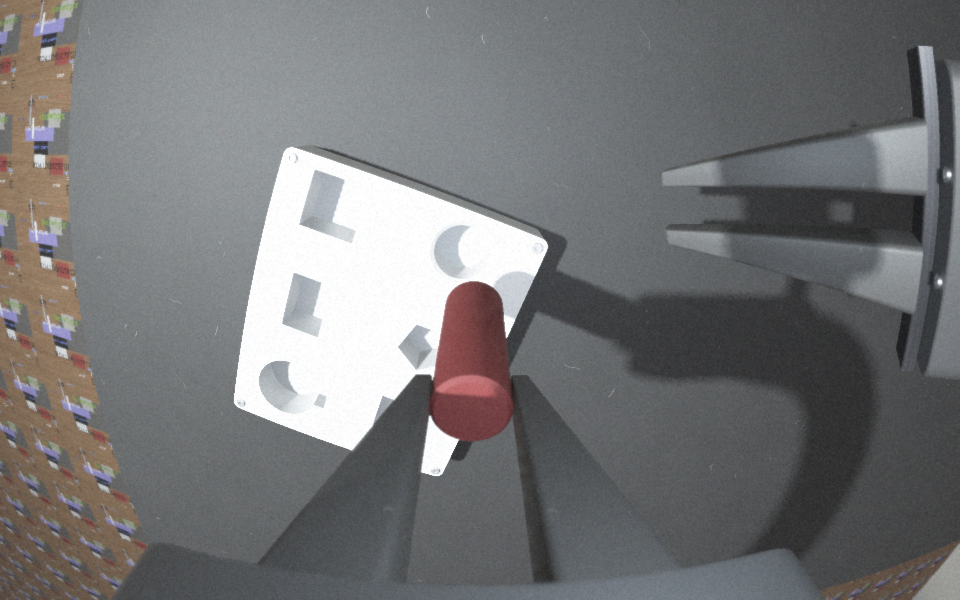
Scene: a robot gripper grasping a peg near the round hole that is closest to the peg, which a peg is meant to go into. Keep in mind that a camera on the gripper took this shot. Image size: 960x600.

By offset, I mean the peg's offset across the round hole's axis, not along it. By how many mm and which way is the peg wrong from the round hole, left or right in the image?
6.0 mm right

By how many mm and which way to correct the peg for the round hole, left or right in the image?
6.0 mm left

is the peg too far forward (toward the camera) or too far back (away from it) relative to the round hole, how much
too far back, 15.6 mm

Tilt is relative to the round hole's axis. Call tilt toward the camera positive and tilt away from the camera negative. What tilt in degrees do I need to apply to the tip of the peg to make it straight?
-2.7°
